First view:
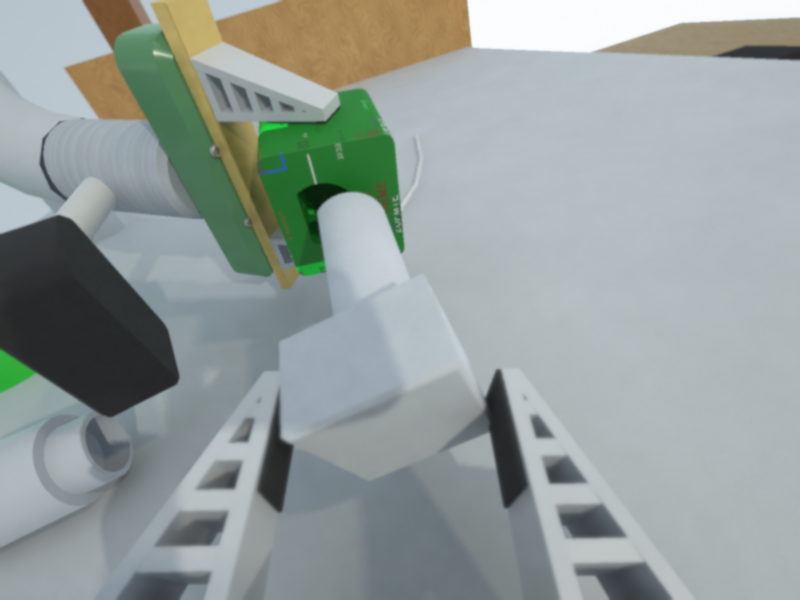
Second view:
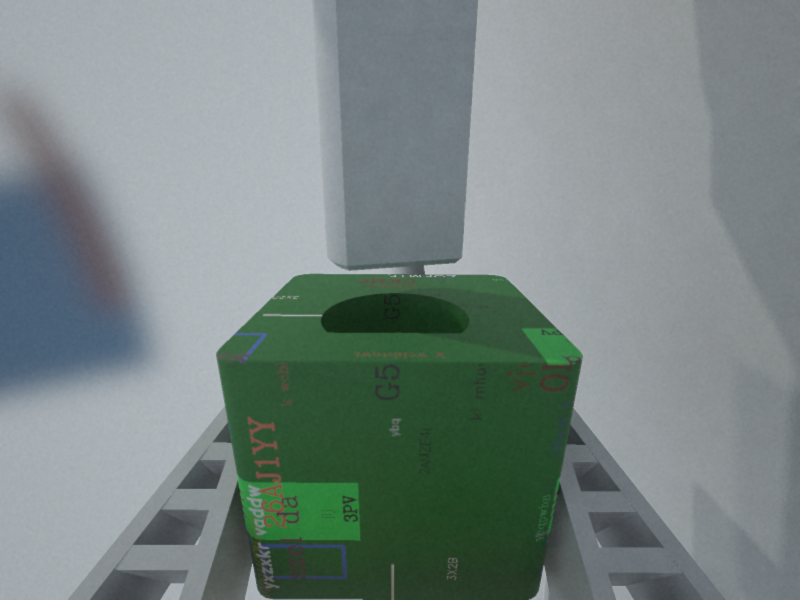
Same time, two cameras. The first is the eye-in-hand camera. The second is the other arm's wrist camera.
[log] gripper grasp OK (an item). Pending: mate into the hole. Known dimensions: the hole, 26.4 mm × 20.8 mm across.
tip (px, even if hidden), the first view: (350, 223)
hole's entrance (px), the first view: (325, 215)
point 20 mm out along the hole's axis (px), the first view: (331, 248)
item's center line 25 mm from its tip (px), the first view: (362, 268)
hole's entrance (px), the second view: (395, 315)
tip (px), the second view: (394, 259)
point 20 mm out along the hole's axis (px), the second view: (395, 201)
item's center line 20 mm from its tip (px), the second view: (394, 148)
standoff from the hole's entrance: 0.0084 m
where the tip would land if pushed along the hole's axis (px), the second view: (394, 300)
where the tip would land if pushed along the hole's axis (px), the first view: (347, 210)
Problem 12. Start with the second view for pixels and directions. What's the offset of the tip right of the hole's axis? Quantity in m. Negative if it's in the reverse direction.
-0.0001
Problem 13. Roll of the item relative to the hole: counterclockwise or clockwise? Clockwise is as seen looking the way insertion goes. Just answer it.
counterclockwise
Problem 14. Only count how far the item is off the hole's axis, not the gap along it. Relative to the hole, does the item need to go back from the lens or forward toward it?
Forward toward the lens, 8.4 mm.
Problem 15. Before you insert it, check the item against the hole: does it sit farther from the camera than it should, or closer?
Farther
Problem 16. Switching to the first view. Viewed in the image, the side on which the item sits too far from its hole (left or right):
Right
